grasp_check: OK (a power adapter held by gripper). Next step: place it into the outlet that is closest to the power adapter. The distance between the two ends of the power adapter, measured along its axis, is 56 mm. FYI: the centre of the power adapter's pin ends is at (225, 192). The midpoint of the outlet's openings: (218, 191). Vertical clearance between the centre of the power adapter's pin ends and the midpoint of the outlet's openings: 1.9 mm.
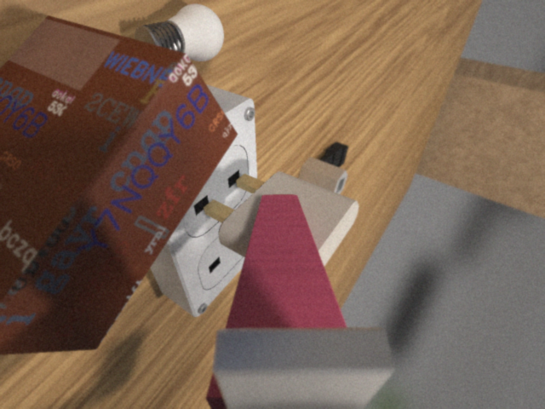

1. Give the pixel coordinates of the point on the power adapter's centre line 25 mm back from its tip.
(269, 213)
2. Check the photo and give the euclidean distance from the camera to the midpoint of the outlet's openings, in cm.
14.5 cm
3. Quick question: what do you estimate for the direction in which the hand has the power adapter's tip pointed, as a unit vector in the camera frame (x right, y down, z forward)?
[-0.82, -0.37, 0.44]
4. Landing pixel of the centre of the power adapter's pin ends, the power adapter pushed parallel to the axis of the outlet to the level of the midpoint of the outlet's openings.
(221, 191)
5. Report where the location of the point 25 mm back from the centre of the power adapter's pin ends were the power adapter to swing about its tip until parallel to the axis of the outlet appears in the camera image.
(269, 214)
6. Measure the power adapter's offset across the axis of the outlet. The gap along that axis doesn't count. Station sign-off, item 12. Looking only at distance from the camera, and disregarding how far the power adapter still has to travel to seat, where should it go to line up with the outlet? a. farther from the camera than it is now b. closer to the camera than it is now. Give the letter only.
b
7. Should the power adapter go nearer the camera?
Yes
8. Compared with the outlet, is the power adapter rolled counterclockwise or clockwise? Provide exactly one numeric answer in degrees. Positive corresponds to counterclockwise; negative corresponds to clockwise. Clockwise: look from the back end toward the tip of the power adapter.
1
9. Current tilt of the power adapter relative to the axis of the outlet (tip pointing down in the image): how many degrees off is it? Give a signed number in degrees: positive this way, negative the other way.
1
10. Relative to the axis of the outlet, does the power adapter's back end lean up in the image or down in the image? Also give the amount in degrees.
1 degree up
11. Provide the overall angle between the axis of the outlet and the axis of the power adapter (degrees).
2
